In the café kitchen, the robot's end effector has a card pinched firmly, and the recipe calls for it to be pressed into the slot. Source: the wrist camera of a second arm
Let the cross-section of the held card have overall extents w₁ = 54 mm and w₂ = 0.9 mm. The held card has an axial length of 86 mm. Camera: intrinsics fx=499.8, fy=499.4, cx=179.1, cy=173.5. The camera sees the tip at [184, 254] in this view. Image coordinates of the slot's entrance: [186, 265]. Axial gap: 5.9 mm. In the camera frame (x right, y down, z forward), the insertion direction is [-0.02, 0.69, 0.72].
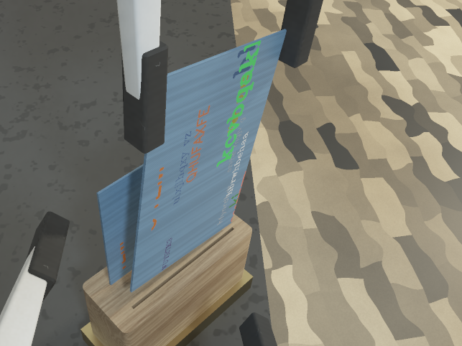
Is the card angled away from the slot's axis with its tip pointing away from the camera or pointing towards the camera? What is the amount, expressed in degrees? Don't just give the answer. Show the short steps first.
If it were straight, the card would be seen about 35° from end-on
It's seen about 40° from end-on
Its back end leans 40 - 35 = 5° away from the camera, so its tip points towards the camera
Answer: Towards, 5 degrees

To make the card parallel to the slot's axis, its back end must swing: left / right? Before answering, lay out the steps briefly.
Tip at [184, 254]
50 mm back along its center line: [205, 154]
If it were straight, that would be at [189, 162]
The difference has a component of 15.8 px right
At about 3.19 px/mm, that's 15.8 / 3.19 = 5.0 mm
Its back end leans asin(5.0 / 50) = 6° that way, so its tip points left
Answer: Left
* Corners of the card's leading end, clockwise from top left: [132, 289], [227, 223], [228, 224], [134, 290]
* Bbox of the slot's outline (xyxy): [133, 228, 232, 307]
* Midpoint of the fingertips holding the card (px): [226, 96]
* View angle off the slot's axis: 33 degrees
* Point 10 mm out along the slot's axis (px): [187, 250]
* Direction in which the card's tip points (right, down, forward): [-0.13, 0.74, 0.65]
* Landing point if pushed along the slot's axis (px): [184, 263]
